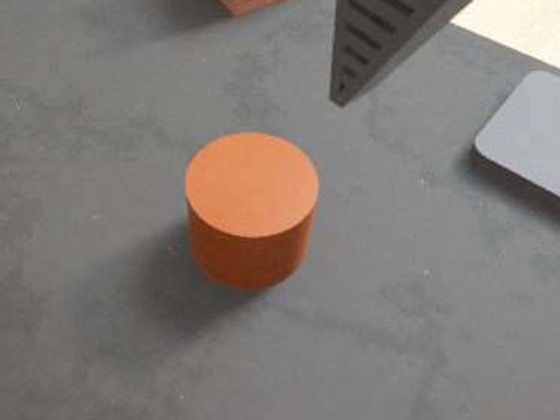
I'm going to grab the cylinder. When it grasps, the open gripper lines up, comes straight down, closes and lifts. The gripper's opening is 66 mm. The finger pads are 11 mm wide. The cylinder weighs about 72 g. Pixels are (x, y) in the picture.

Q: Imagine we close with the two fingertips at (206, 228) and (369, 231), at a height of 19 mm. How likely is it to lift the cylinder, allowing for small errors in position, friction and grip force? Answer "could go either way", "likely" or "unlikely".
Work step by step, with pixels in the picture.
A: Way in: a finger hits the cylinder at (192, 208).
Answer: unlikely
